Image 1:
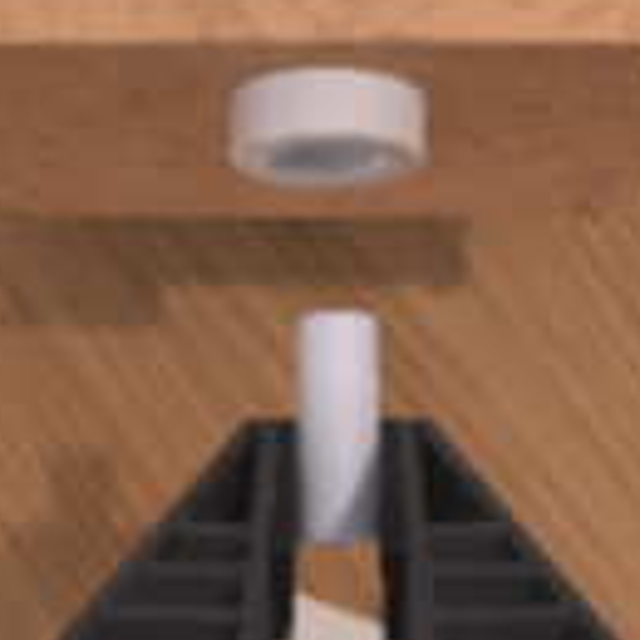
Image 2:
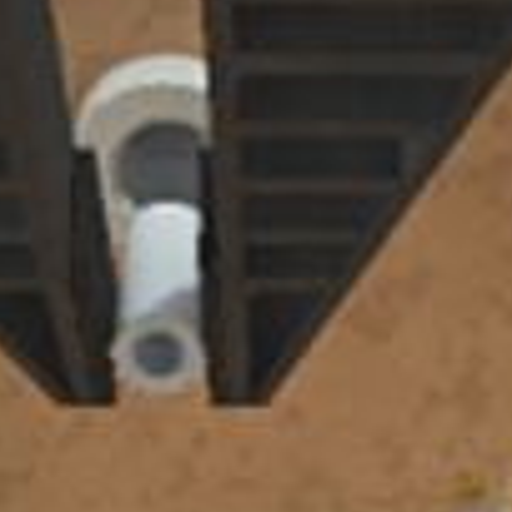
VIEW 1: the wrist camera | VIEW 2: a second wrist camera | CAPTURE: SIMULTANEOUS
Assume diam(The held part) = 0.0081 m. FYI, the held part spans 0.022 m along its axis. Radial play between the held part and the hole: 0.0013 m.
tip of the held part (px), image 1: (336, 320)
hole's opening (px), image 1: (327, 162)
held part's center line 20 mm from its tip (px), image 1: (338, 519)
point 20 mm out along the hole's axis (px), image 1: (326, 354)
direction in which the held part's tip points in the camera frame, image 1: [-0.01, -0.95, 0.32]
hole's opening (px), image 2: (166, 173)
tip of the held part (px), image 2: (168, 242)
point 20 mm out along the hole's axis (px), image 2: (156, 258)
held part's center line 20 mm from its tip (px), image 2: (159, 341)
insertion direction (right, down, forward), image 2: [0.00, -0.57, 0.82]
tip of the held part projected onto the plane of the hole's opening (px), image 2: (176, 172)
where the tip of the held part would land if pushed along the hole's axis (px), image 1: (336, 162)
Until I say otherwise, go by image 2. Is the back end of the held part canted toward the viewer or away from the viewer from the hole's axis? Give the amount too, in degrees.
toward, 0.1 degrees
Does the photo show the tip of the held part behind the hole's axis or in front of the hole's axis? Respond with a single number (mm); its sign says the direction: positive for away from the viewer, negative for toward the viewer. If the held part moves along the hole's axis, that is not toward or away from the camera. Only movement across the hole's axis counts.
-0.2
